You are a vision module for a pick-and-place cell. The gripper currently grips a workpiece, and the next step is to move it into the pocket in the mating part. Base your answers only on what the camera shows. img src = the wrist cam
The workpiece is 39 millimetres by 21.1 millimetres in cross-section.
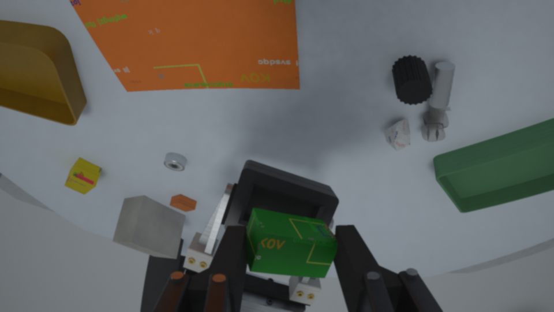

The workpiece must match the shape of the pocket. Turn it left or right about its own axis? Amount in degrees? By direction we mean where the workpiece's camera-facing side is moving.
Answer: right, 1°
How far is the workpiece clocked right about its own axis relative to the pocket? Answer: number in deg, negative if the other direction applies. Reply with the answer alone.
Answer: -1
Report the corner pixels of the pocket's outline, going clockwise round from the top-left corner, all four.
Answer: (253, 186), (320, 208), (307, 241), (242, 221)
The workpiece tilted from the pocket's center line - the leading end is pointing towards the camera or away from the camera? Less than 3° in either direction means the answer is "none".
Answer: towards
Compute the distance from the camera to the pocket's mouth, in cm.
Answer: 16.8 cm
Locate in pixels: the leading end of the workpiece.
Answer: (282, 231)
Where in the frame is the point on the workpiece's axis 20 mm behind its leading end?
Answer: (294, 253)
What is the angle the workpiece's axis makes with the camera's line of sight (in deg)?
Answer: 35°
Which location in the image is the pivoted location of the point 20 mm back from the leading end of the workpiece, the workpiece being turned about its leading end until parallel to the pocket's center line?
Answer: (284, 250)
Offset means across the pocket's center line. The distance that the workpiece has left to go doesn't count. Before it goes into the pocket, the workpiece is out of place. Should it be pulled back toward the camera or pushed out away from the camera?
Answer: Pulled back
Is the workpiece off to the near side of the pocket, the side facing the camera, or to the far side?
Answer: far
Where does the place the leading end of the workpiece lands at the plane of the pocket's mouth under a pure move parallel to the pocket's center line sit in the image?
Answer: (281, 220)
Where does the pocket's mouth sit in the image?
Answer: (281, 215)
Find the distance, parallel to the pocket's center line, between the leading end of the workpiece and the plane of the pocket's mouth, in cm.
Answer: 1.5 cm
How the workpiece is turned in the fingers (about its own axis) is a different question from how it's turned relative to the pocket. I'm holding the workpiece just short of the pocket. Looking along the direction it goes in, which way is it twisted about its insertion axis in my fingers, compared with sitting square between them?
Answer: Clockwise
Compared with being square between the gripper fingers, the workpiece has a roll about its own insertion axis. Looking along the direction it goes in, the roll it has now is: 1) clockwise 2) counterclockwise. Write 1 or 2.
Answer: 1
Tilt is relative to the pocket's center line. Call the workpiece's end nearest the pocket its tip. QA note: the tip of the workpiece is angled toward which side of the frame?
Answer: Left
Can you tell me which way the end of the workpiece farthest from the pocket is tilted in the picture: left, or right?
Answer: Right
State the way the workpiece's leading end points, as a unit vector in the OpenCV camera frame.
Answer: [-0.25, -0.30, 0.92]
